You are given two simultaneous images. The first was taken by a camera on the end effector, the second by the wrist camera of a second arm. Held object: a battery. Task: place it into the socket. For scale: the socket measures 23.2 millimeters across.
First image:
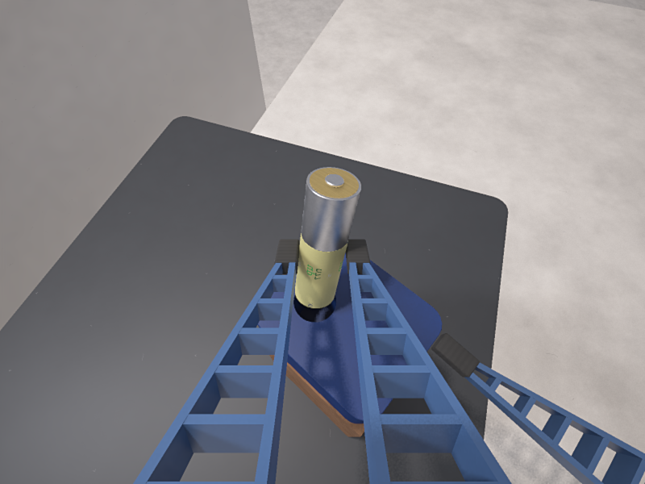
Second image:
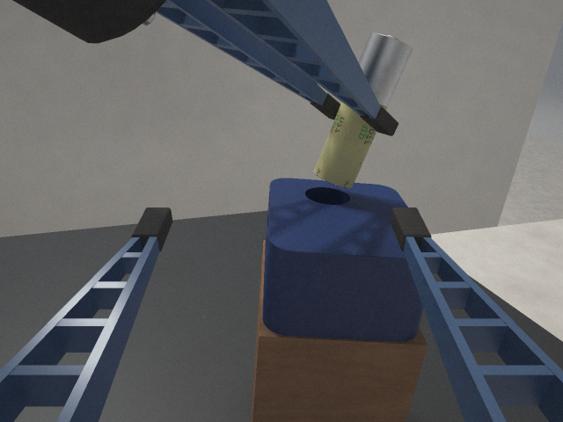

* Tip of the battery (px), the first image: [314, 291]
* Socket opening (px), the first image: [314, 301]
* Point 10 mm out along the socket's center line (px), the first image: [314, 294]
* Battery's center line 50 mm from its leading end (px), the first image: [327, 221]
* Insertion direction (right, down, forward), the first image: [0.00, 0.49, 0.87]
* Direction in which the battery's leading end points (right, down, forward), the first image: [-0.12, 0.70, 0.71]
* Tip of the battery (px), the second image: [332, 179]
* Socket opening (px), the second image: [327, 195]
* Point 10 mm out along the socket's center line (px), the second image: [330, 177]
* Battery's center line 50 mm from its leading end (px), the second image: [373, 83]
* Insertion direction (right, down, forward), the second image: [-0.08, 0.91, 0.41]
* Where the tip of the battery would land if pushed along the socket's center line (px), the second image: [330, 194]
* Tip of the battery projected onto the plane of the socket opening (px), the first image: [315, 297]
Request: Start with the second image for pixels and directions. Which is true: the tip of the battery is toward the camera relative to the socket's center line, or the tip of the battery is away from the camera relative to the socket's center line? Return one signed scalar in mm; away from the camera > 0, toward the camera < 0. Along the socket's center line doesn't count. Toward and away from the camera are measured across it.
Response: +1.7
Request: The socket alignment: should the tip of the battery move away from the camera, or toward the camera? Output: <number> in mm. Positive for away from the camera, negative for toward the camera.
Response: -1.7
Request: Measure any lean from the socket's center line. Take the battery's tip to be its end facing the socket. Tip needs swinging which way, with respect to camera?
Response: Away from the camera.
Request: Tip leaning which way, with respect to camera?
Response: Toward the camera.
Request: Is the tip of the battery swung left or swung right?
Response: It's swung left.
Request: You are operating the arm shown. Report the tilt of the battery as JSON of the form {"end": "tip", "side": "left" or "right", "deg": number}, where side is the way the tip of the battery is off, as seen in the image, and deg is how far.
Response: {"end": "tip", "side": "left", "deg": 15}
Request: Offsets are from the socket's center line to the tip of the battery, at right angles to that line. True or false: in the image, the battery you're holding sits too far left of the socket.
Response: False
